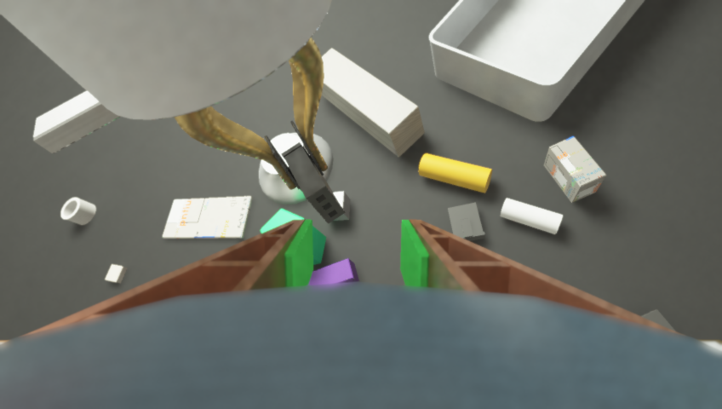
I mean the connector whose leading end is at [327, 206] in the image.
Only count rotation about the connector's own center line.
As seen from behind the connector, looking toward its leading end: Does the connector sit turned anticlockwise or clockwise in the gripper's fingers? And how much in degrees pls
4° clockwise
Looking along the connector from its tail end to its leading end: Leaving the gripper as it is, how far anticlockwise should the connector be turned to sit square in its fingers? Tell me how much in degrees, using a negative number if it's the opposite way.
4
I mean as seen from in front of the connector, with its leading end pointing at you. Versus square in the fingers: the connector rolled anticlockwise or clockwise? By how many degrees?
4° anticlockwise
